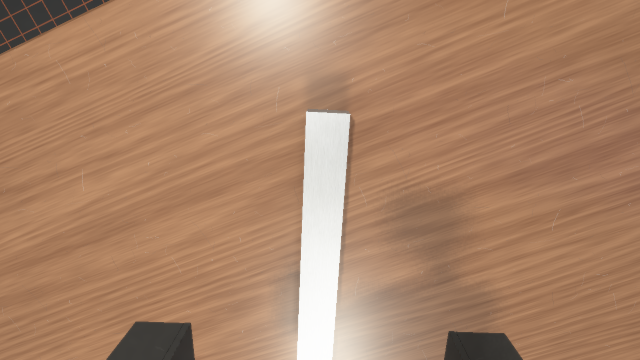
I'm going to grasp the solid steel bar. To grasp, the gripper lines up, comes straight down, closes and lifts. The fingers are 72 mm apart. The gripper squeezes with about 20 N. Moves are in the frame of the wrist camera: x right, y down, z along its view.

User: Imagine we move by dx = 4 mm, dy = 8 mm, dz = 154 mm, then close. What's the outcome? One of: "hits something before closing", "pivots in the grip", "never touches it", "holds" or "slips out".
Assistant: holds
